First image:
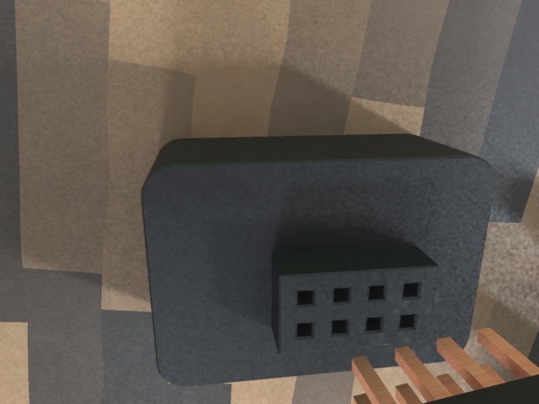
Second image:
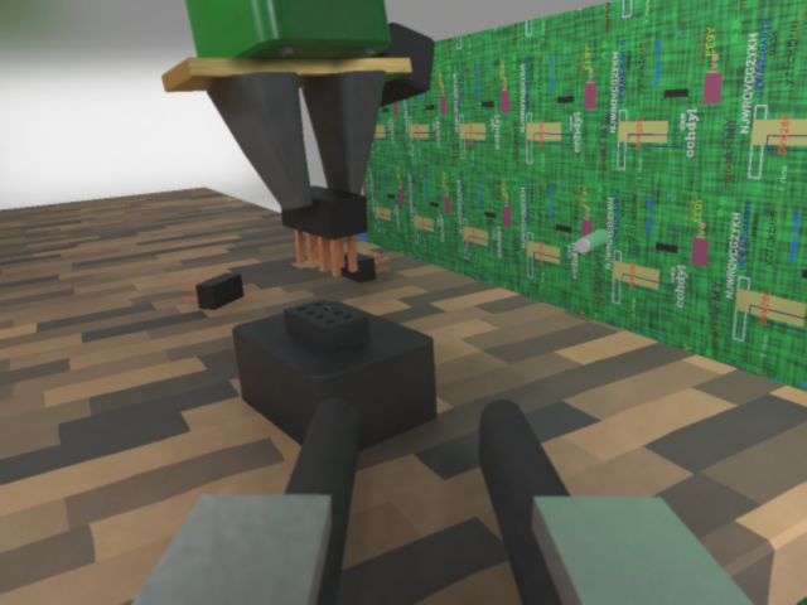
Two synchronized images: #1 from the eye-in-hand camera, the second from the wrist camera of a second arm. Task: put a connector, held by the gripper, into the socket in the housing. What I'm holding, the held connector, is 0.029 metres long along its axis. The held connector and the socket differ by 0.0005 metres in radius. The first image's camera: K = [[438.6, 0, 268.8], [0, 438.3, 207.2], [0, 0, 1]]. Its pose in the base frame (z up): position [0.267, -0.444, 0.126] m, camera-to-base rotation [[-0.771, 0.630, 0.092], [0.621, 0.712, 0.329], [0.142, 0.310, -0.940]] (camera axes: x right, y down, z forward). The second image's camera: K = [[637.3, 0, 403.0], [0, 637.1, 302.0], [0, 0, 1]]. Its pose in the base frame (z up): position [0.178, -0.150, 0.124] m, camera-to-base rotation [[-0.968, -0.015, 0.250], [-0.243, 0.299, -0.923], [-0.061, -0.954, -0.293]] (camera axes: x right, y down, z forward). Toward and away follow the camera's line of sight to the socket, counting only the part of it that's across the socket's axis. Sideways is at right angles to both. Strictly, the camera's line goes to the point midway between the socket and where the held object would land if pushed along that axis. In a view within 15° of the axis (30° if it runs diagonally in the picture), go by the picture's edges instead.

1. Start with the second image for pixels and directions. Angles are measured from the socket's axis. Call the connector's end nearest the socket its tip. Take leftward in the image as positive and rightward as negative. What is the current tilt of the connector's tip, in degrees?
2°
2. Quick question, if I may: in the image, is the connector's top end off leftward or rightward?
It is off 2° rightward.
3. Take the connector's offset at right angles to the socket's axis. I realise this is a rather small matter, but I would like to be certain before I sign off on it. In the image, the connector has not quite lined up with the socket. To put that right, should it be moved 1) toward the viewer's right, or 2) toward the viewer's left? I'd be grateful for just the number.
2
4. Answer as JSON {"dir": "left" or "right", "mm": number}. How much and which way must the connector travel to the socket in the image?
{"dir": "left", "mm": 2.7}
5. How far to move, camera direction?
4.0 mm away from the camera.
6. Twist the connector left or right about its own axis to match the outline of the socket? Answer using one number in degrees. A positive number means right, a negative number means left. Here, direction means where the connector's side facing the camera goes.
-5
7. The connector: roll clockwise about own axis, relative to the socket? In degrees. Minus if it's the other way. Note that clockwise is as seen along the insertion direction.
-5
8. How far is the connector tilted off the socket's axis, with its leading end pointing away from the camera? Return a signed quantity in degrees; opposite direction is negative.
3
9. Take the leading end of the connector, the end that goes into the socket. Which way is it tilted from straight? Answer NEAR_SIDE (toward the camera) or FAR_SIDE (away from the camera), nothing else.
FAR_SIDE
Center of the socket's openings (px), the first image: (358, 311)
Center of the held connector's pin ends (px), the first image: (422, 366)
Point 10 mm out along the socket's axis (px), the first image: (375, 337)
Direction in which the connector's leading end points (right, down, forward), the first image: [-0.21, -0.30, 0.93]
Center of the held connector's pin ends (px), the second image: (326, 266)
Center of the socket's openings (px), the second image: (324, 312)
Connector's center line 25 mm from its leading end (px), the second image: (322, 204)
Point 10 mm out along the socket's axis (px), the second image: (322, 289)
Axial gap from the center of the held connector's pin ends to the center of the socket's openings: 20.1 mm
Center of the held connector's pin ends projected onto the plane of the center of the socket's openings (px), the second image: (331, 314)
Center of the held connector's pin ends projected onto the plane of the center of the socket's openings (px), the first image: (379, 307)
